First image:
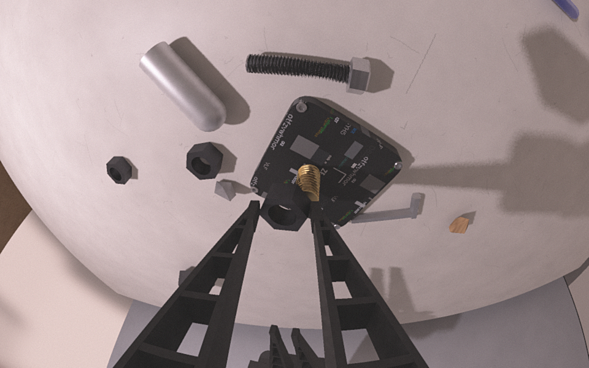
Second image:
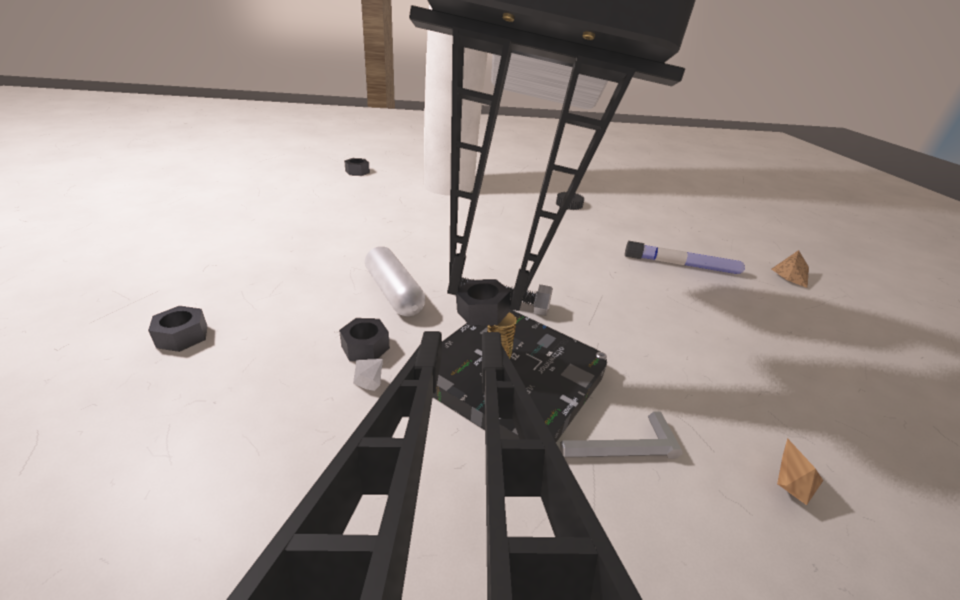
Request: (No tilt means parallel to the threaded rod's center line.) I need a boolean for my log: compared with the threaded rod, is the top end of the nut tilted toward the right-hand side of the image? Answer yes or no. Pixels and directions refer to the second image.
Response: no
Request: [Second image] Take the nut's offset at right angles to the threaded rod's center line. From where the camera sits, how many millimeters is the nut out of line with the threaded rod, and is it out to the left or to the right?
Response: 10.7 mm, to the left
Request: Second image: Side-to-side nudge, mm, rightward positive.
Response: 10.7 mm
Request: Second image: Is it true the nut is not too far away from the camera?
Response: No
